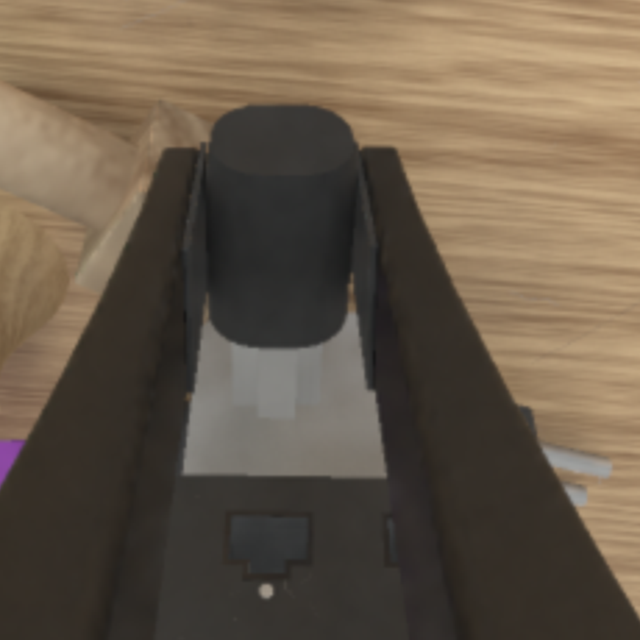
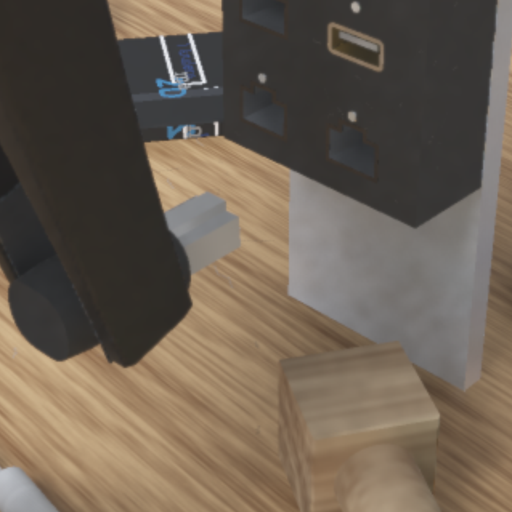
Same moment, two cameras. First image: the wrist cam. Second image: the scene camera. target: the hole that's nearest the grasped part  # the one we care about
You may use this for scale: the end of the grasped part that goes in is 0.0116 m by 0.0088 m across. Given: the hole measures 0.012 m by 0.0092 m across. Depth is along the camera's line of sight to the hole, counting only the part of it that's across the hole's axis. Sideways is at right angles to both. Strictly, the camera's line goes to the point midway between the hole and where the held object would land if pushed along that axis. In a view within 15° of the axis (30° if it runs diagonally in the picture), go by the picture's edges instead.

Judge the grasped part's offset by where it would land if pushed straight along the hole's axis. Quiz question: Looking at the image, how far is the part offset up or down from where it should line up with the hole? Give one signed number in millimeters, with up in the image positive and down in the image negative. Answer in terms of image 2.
+0.9 mm
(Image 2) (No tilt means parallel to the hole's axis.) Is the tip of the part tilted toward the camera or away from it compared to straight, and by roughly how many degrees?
Toward the camera, 2°
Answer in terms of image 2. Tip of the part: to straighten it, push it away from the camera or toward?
Away
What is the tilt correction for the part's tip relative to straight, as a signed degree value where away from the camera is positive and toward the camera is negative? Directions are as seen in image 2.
+2°
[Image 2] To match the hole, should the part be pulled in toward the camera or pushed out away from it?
Pulled in
